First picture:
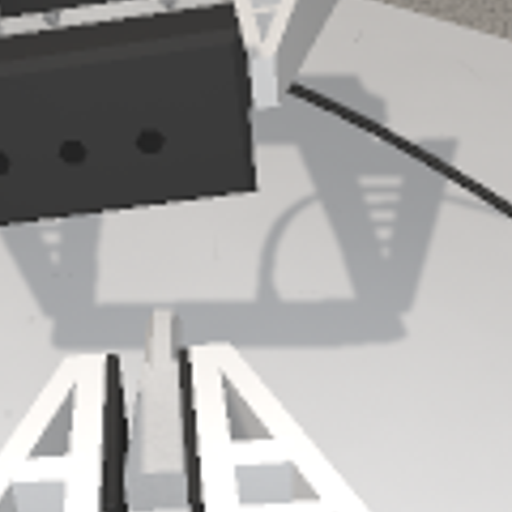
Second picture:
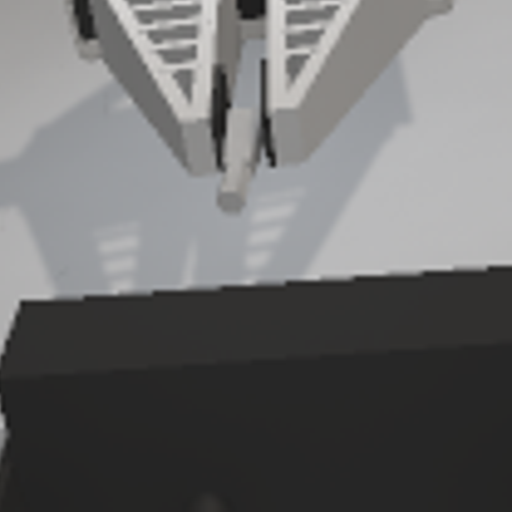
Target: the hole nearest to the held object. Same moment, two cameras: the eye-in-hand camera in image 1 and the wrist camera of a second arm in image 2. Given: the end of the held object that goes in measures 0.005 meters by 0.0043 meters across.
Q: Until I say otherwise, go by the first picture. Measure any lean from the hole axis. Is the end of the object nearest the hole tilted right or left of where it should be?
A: right
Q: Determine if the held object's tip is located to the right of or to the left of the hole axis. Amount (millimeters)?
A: Right, 1 mm
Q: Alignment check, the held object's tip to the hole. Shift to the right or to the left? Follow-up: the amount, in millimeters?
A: Left, 1 mm
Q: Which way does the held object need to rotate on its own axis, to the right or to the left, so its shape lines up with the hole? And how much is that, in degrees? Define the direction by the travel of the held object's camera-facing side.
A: Unclear from this view: probably between 7.0° left and 28.0° right. A closer look or another angle would help.
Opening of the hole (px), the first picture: (150, 141)
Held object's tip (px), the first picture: (164, 321)
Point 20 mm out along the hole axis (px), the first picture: (153, 194)
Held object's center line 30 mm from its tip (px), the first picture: (156, 482)
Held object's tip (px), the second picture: (230, 203)
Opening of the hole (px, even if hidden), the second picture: (216, 415)
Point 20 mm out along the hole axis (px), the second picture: (224, 321)
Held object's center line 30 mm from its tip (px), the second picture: (248, 125)
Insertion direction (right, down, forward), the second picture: [0.01, 0.52, -0.85]
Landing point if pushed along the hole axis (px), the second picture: (212, 420)
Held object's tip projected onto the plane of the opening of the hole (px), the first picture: (154, 145)
